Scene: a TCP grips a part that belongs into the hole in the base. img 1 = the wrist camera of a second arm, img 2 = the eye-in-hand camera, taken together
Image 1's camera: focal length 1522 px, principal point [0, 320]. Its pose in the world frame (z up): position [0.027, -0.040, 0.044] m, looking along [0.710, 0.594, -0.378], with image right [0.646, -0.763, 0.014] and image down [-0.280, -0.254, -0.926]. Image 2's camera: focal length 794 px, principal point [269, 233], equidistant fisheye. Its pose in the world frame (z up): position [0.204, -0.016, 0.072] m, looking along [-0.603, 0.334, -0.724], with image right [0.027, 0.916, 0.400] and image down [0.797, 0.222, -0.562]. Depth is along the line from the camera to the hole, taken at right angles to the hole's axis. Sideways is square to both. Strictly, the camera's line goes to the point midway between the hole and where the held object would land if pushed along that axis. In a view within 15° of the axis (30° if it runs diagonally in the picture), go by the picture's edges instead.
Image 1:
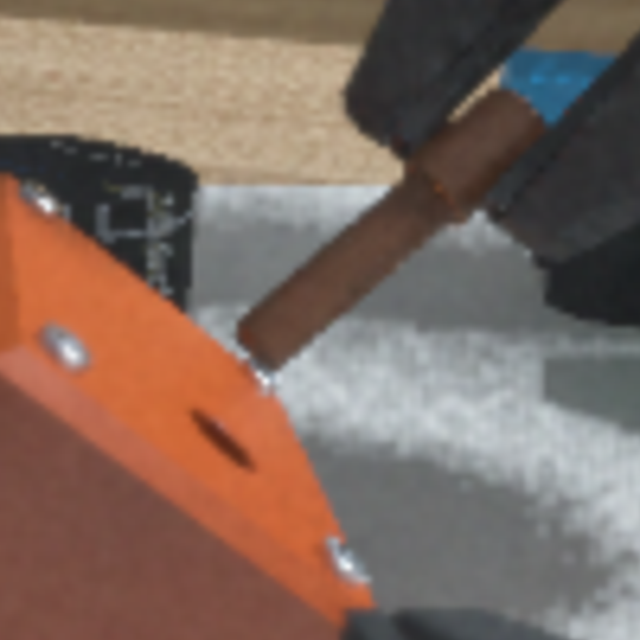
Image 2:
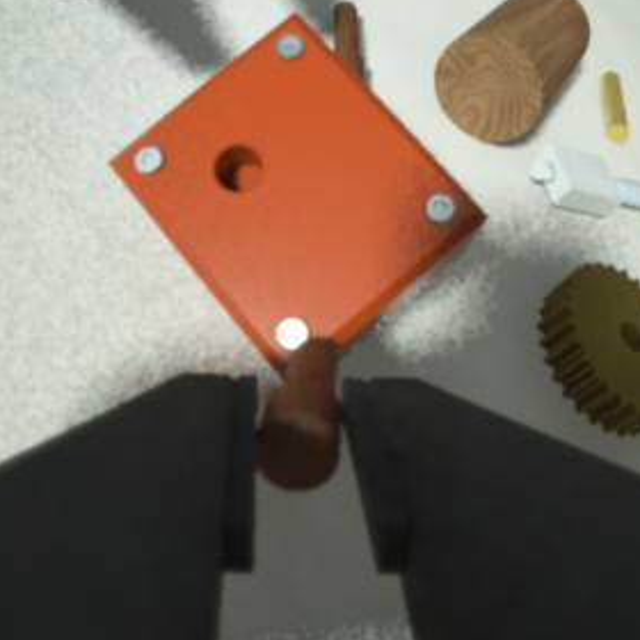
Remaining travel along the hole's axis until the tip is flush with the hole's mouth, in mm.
0.8 mm

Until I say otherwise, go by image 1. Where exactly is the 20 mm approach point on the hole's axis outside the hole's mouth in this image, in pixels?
[398, 259]

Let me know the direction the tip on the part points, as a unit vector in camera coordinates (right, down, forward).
[-0.76, 0.65, -0.01]

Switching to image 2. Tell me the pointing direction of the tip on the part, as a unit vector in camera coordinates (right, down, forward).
[0.11, -0.11, 0.99]

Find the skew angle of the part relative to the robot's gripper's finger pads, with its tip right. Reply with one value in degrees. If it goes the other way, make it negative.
7

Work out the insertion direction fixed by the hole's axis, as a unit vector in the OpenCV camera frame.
[0.11, 0.21, 0.97]

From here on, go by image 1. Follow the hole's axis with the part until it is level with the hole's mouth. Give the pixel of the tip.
[243, 359]

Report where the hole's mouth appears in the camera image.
[223, 438]

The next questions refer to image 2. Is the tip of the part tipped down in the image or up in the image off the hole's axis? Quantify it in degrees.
18° up

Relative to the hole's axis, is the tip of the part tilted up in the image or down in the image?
up

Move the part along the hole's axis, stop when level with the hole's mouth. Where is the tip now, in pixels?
[315, 357]

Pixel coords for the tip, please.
[315, 357]

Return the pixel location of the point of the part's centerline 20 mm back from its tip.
[306, 401]

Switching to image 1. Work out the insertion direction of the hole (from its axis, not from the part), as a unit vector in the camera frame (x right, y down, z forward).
[-0.64, 0.72, 0.27]

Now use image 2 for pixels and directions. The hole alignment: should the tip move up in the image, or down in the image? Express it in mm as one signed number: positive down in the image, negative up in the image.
-28.6

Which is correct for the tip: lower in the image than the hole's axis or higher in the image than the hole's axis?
lower

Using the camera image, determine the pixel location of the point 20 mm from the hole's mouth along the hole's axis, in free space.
[215, 123]

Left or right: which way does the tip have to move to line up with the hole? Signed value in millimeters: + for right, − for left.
-11.4

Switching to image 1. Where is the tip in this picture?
[249, 353]

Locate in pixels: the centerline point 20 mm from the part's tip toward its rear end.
[398, 223]

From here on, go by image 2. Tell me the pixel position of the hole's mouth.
[238, 167]

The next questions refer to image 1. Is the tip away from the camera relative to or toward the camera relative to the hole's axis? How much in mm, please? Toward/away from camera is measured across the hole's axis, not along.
30.6 mm away

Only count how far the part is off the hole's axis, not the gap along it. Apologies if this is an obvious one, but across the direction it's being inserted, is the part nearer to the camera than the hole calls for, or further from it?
further
